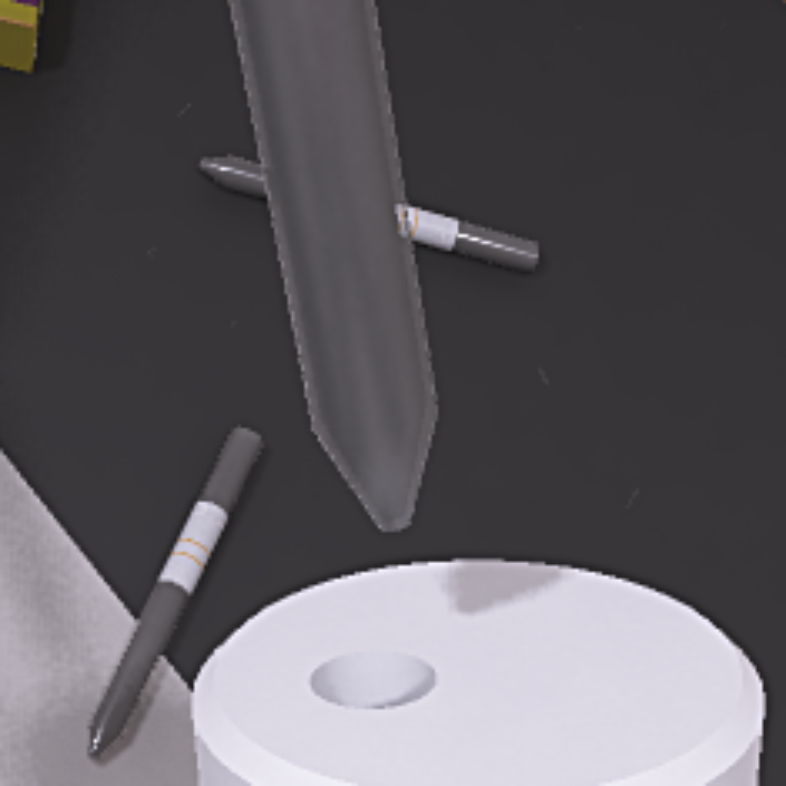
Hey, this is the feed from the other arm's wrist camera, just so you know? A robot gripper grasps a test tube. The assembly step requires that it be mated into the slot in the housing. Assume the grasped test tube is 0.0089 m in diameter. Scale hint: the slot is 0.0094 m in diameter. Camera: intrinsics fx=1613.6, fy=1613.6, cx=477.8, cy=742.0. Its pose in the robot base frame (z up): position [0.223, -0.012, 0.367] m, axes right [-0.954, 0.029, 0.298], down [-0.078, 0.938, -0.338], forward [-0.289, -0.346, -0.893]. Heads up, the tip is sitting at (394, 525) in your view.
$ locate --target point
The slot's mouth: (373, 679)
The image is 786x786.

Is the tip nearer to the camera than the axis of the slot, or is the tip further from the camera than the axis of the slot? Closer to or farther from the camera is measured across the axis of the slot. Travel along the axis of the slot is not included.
further
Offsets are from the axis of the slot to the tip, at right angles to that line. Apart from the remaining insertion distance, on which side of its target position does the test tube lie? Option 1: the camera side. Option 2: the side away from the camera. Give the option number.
2
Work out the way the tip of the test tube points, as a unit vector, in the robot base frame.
[-0.34, 0.64, -0.69]
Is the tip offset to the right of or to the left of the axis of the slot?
right
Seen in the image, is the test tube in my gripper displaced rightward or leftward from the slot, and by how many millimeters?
Rightward, 2 mm
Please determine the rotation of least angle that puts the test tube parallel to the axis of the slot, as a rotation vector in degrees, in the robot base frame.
[-1, -6, -5]
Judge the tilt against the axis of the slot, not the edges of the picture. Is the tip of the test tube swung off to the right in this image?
Yes.
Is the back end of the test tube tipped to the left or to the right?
left
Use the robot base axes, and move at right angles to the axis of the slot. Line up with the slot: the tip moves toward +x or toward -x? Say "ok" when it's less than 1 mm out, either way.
+x
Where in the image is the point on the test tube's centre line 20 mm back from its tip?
(345, 246)
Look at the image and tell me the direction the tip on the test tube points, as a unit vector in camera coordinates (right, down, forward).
[0.14, 0.86, 0.49]
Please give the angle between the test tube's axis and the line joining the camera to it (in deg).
68.9°
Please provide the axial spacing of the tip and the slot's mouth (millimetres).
11 mm
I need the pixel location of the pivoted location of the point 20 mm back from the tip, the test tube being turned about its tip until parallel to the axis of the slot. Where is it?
(386, 243)
